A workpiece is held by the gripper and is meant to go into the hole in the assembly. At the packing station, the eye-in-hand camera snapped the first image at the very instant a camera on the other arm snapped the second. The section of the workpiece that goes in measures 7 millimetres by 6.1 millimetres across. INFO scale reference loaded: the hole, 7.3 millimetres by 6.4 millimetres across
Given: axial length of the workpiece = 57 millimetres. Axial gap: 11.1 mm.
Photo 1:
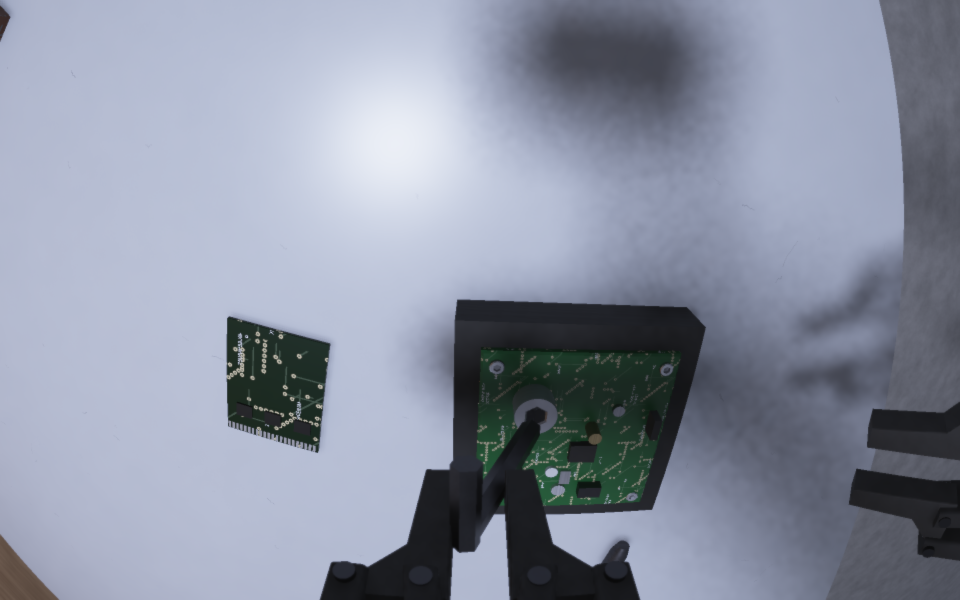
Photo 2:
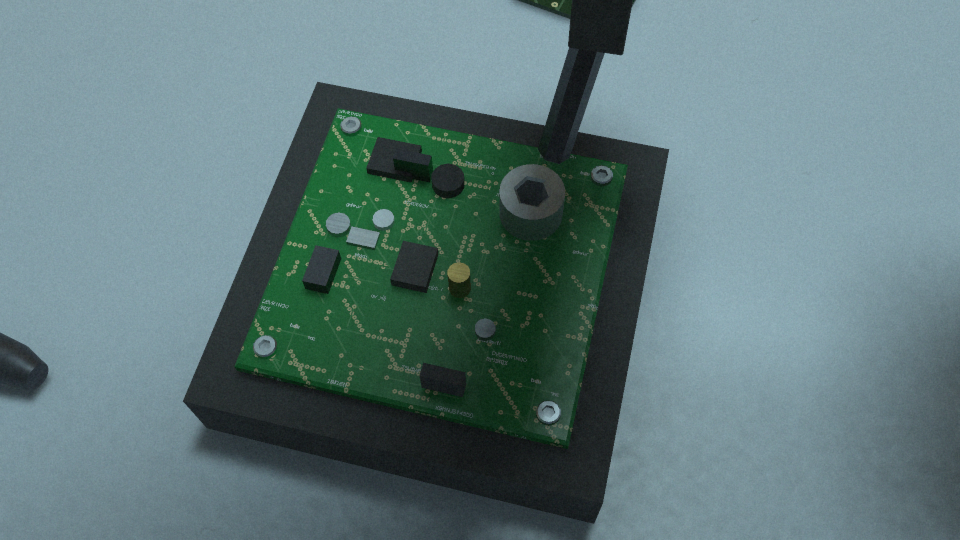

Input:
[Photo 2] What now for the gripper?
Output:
Swing the workpiece's back end 11° to the left and 20° nearer to the camera, pivoting on its leading end. Roll it 2° clockwise, as seen from its back end. Move the workpiece 4 mm to the left and 2 mm nearer to the camera. Then slide it straight in.
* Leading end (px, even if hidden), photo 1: [531, 428]
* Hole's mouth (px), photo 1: [536, 417]
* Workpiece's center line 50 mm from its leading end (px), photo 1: [471, 523]
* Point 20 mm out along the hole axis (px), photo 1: [542, 455]
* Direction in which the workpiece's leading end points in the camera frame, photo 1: [0.36, -0.21, 0.91]
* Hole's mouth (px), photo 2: [532, 191]
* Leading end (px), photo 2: [552, 155]
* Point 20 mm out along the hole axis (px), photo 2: [535, 138]
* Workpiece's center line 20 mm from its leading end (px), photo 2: [578, 75]
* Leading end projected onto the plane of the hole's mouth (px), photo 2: [550, 183]
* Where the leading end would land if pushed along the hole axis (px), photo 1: [528, 408]
